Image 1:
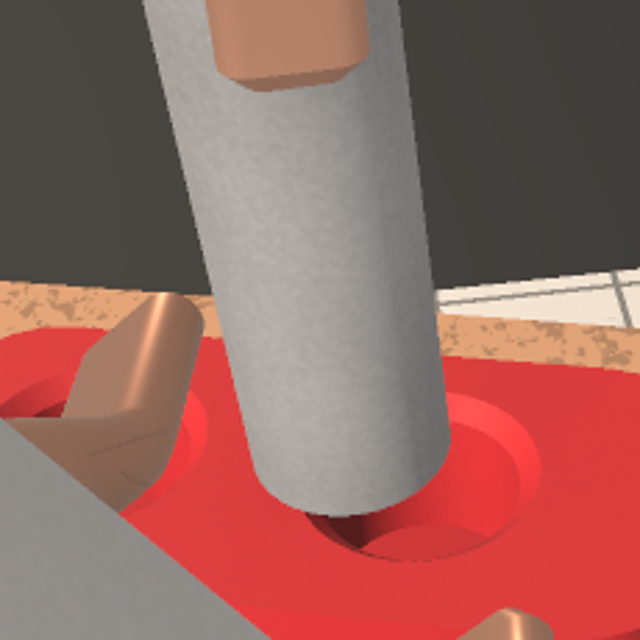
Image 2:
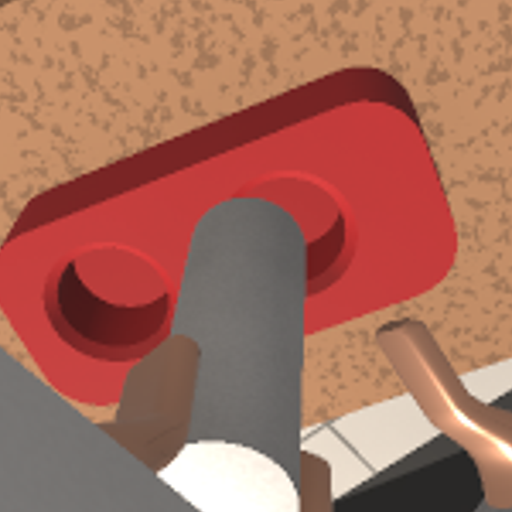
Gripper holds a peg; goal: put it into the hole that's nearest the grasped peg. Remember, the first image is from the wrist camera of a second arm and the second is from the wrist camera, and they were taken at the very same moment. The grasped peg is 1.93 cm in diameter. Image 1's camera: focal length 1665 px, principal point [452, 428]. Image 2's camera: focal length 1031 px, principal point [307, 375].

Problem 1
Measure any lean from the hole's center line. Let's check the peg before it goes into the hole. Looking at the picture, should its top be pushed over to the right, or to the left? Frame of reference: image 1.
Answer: Right

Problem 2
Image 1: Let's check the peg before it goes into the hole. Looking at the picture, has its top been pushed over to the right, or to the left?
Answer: Left

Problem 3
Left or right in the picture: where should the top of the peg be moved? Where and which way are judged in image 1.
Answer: Right

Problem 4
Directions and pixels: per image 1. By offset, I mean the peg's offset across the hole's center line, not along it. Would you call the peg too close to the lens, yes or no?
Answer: No

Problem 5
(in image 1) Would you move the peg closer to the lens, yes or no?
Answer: Yes

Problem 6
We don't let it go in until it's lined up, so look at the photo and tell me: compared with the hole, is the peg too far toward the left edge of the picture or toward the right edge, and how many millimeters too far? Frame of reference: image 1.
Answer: Toward the left edge, 6 mm
